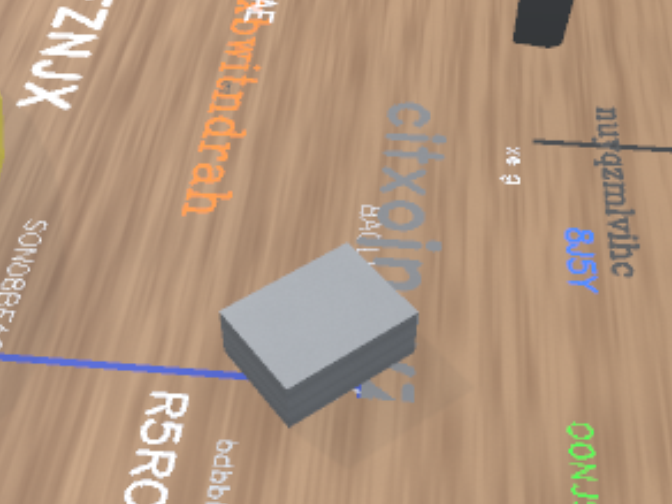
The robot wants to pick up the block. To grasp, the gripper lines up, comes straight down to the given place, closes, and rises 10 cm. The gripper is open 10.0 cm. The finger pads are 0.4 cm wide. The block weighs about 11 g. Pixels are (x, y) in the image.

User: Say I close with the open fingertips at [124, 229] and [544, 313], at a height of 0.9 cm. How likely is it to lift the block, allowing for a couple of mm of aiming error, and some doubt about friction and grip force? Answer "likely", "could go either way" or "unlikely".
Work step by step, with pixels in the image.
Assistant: Way in: clear.
The fingers overlap it by 0.5 cm from their tips.
They meet a corner or a slope.
That's too steep for friction to hold.
Answer: unlikely
